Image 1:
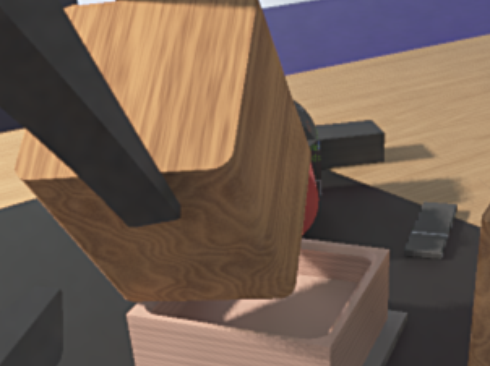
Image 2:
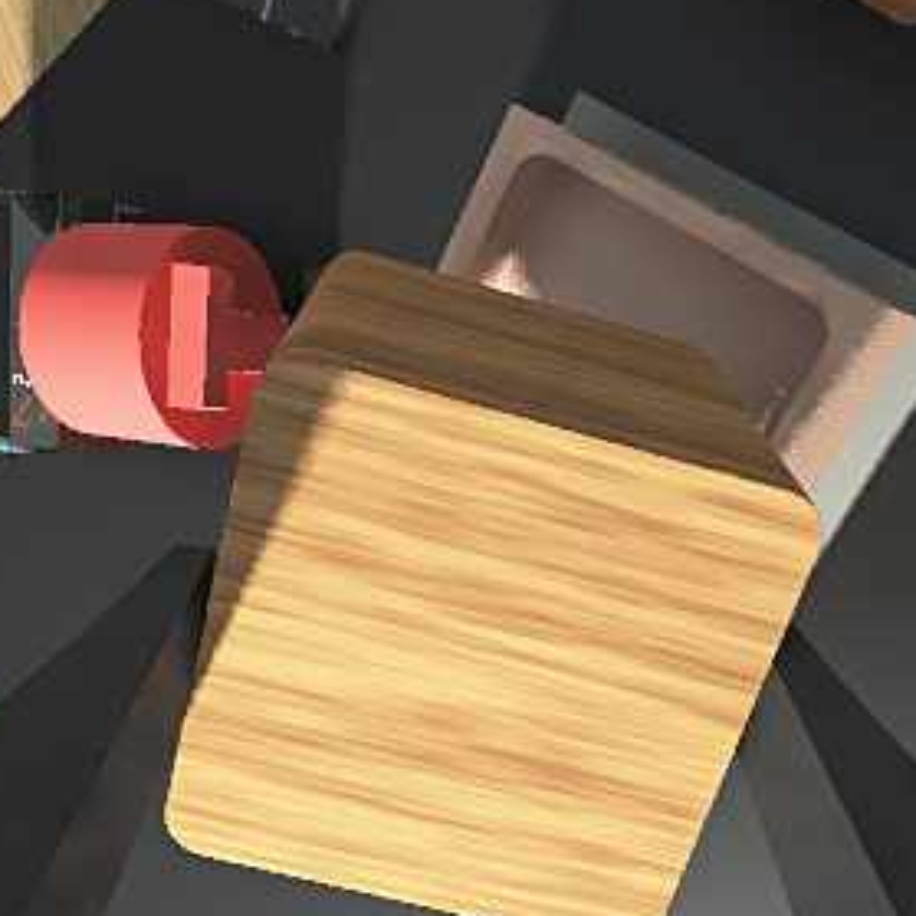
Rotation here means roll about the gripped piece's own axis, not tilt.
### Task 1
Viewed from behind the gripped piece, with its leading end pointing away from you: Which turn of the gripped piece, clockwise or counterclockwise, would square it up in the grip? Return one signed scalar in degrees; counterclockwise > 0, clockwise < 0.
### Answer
+9
